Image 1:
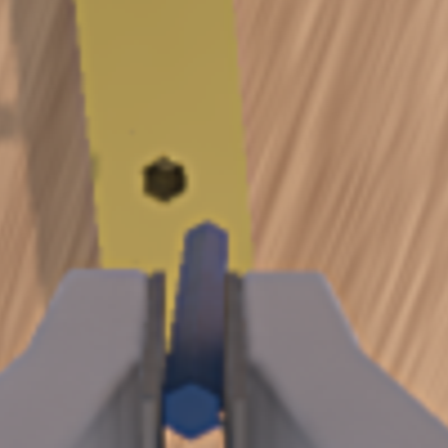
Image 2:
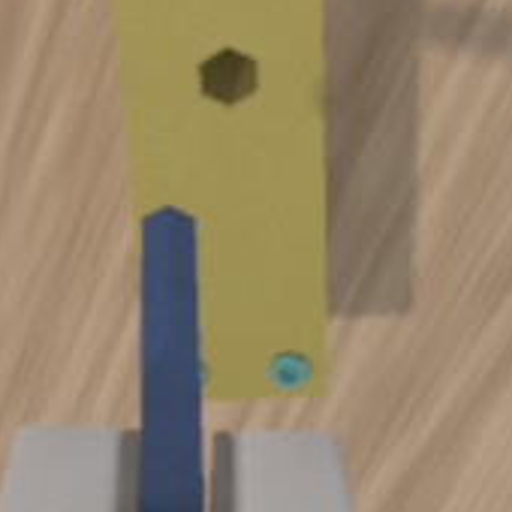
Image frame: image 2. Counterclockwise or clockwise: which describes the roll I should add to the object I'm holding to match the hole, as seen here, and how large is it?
Counterclockwise, 5°.

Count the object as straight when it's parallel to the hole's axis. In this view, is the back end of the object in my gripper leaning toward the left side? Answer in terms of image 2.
No

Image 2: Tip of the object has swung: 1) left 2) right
1

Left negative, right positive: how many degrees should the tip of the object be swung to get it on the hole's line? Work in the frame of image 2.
2°

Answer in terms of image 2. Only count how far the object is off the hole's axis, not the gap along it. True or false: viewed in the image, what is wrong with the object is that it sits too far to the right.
False

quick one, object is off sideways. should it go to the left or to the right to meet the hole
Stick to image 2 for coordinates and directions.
to the right

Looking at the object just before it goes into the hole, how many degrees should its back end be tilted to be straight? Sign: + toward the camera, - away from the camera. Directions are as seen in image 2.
+4°
